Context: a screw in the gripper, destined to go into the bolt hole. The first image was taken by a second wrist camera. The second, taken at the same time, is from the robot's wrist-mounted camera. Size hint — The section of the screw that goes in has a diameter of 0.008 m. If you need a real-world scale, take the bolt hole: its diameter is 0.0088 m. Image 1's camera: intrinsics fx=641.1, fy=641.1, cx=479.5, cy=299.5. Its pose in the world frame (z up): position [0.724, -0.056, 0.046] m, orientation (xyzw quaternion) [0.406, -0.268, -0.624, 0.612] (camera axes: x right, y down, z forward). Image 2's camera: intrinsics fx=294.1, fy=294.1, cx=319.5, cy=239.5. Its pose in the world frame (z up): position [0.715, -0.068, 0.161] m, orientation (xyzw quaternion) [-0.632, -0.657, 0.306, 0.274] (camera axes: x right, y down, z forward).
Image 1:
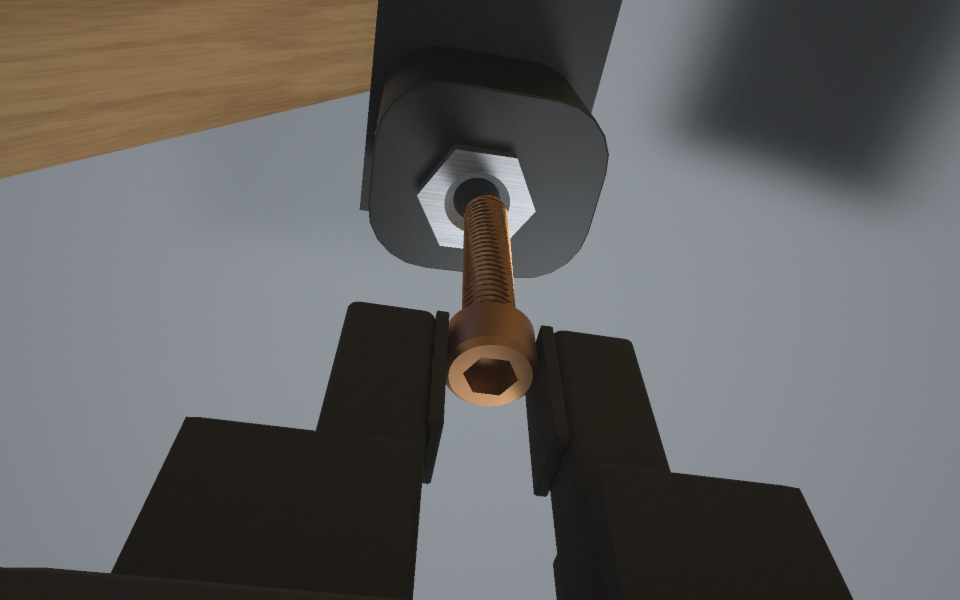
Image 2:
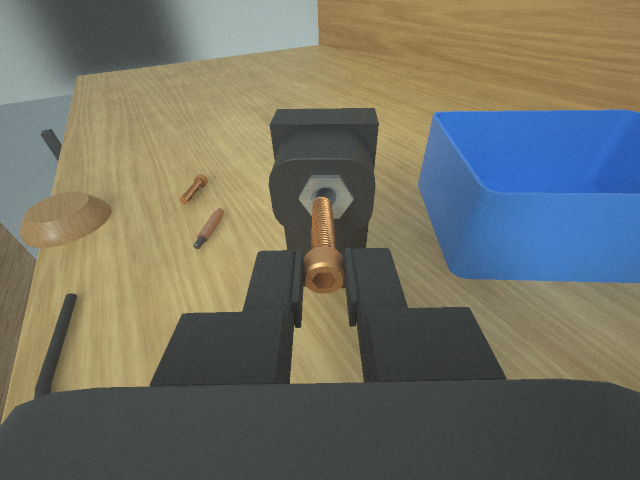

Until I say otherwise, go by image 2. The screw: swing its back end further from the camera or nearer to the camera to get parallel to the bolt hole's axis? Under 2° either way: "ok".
Further
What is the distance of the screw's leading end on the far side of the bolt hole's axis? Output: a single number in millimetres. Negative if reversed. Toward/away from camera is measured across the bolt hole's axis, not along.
0.2
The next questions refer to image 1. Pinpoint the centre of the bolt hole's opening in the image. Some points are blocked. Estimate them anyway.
(477, 203)
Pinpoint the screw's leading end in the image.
(486, 213)
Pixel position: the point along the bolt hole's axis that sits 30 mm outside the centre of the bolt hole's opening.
(492, 289)
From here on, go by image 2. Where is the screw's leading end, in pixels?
(322, 204)
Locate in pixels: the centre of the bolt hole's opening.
(326, 199)
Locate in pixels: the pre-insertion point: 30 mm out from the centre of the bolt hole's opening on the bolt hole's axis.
(322, 250)
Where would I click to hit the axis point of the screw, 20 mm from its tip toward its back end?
(323, 234)
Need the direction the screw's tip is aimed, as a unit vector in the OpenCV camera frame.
[-0.01, -0.60, 0.80]
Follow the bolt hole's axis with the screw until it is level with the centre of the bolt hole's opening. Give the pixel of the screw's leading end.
(322, 199)
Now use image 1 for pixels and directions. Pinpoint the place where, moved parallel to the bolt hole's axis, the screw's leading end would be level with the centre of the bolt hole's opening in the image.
(484, 204)
